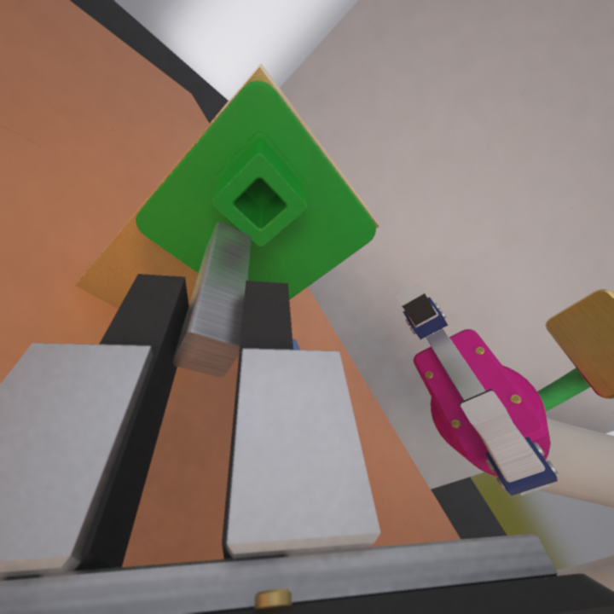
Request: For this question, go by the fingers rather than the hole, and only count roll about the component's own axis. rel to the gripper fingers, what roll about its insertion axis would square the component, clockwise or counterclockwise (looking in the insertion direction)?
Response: counterclockwise
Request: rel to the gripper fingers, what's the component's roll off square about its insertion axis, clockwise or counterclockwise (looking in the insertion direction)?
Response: clockwise
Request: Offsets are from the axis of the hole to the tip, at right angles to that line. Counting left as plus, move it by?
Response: -11 mm
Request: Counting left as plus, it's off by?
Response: 11 mm
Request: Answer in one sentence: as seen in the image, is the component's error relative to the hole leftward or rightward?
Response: Its error is leftward.
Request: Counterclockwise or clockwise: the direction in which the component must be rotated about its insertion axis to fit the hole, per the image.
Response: clockwise
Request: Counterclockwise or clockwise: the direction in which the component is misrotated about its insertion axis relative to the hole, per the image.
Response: counterclockwise
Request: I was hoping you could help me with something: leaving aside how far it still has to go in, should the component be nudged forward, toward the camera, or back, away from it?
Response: forward
